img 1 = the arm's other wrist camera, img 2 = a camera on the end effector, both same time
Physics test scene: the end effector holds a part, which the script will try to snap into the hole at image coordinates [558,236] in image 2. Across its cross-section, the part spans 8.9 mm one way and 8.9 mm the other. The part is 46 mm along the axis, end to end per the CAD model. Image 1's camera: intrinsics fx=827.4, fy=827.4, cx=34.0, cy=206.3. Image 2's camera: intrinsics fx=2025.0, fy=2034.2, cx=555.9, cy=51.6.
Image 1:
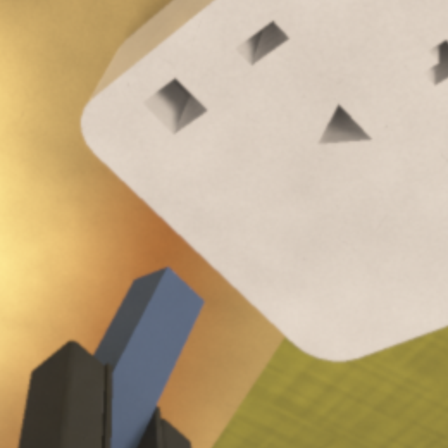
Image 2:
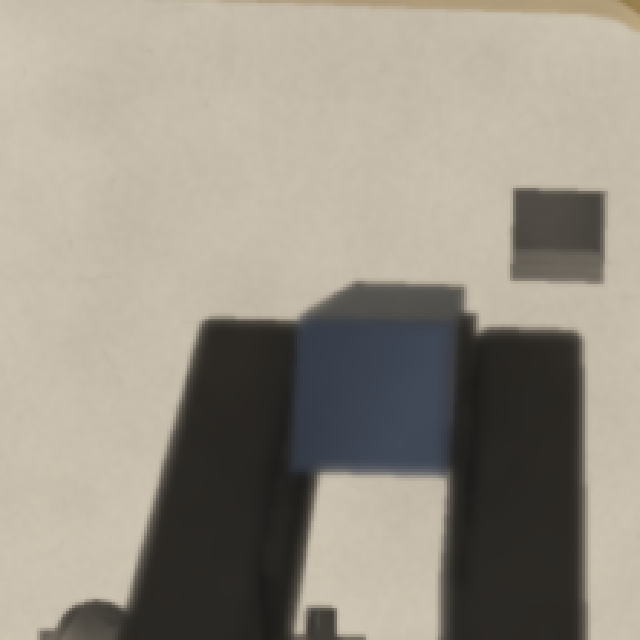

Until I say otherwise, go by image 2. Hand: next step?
Tilt the part's back end 11.3° down in the image, pivoting on its tip. Move the part 13 mm right and 1 mm down in the image. Then push it straight in.
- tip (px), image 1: [169, 288]
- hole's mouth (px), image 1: [174, 106]
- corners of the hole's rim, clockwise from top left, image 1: [141, 102], [175, 77], [208, 110], [173, 134]
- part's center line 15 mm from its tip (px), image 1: [133, 359]
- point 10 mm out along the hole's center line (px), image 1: [162, 134]
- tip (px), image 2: [408, 338]
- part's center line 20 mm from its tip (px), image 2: [395, 359]
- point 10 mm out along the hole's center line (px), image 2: [560, 258]
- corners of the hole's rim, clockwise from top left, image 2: [513, 188], [607, 191], [603, 283], [510, 280]
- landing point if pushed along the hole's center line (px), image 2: [433, 229]
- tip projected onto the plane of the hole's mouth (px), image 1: [216, 150]
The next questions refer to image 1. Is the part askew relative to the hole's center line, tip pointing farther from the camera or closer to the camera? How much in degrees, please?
9.6° closer
